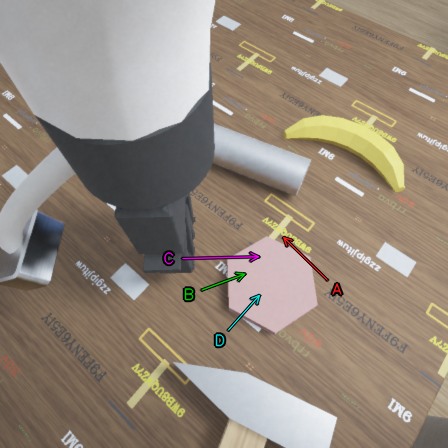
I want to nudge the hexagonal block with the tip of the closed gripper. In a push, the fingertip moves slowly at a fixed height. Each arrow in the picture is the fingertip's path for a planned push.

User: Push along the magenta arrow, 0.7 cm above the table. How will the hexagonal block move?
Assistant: It slides, and turns clockwise by about 25° (seen from above).

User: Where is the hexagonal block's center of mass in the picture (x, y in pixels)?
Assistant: (270, 283)
